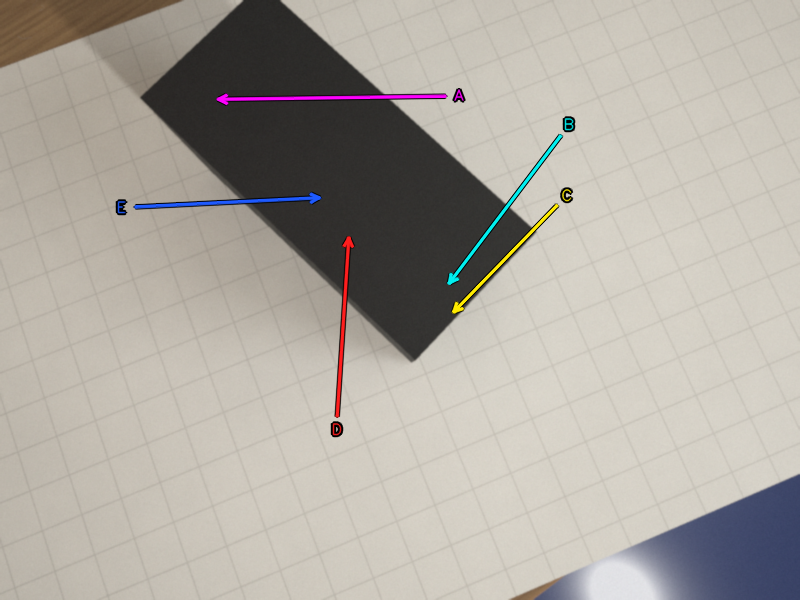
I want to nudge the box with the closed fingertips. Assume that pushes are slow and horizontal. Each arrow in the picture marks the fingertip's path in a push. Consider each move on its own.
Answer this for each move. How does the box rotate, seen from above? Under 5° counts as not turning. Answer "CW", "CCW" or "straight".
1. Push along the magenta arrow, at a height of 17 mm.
CCW
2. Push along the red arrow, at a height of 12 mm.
CCW
